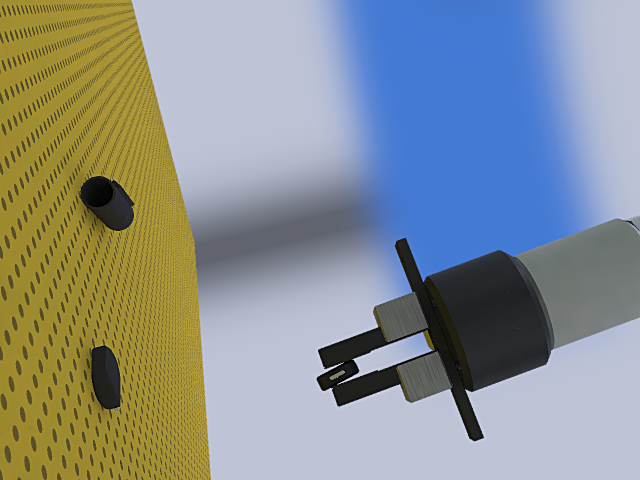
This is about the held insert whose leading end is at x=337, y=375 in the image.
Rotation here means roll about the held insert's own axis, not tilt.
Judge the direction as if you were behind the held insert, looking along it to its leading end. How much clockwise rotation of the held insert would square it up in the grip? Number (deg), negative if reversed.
-8
